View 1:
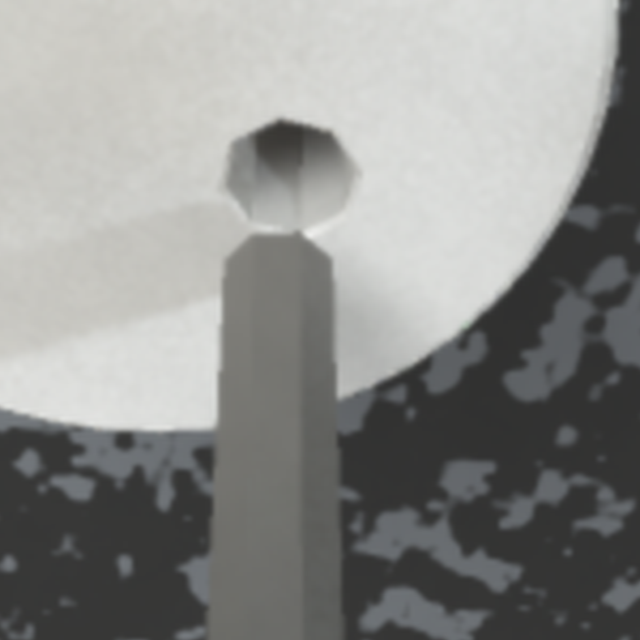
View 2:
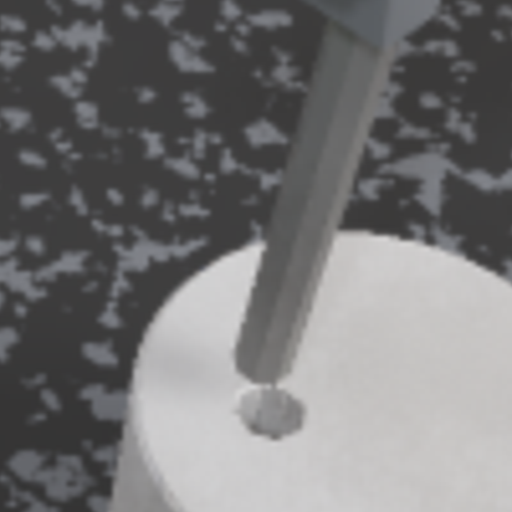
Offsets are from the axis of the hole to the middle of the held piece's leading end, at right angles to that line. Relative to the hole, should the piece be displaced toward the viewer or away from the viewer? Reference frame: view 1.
Toward the viewer
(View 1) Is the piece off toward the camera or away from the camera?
away from the camera
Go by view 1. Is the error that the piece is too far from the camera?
Yes
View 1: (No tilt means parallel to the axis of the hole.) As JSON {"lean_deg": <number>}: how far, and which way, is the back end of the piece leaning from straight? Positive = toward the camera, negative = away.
{"lean_deg": 2.7}
